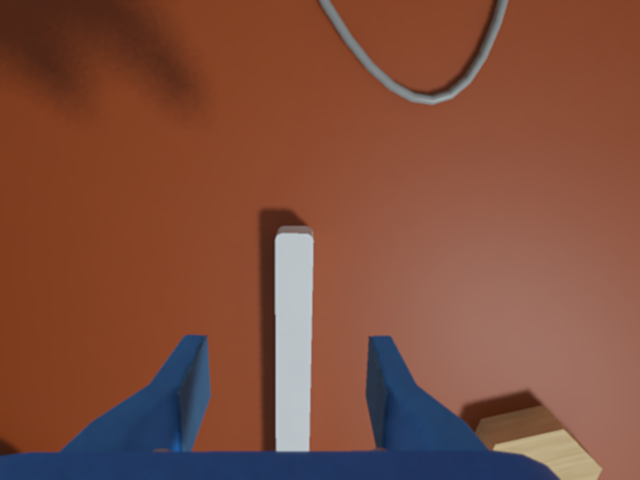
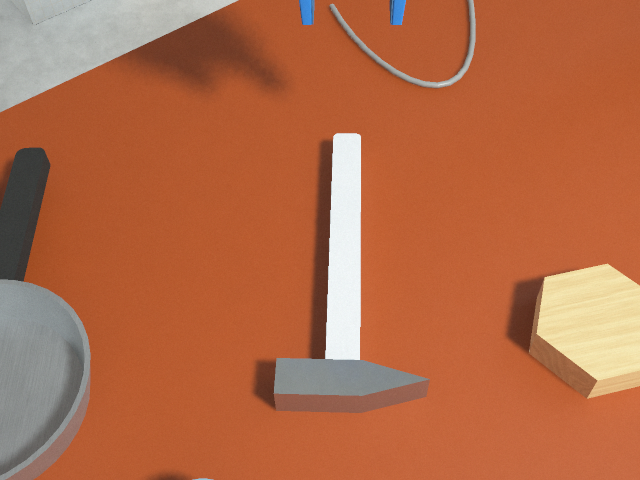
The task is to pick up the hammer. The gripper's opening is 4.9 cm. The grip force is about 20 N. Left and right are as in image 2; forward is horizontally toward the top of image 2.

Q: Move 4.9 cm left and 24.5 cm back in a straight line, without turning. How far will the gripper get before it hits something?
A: All the way
